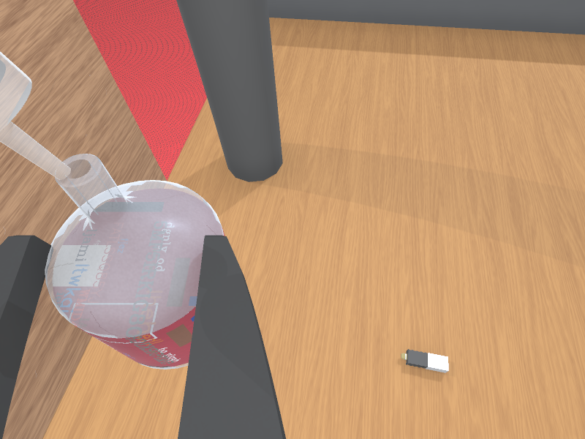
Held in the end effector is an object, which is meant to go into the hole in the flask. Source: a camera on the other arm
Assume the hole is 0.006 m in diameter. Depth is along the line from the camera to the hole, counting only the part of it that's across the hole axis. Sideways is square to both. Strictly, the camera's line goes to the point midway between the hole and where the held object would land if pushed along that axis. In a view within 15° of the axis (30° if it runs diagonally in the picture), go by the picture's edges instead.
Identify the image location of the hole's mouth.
(77, 168)
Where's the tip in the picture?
(64, 173)
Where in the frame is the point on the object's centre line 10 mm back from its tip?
(23, 144)
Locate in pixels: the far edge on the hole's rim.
(72, 161)
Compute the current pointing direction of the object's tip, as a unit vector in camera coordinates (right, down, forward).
[0.31, 0.49, 0.81]
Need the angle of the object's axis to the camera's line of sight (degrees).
62.8°
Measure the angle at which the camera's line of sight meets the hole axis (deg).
50.4°
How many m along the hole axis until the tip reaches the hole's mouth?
0.0007 m
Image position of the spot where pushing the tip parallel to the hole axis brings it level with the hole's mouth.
(66, 175)
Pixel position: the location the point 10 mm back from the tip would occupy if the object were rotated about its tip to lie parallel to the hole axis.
(38, 141)
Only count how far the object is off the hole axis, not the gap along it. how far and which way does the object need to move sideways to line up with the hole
2.9 mm right
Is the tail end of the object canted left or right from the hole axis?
left
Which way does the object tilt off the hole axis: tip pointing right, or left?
right
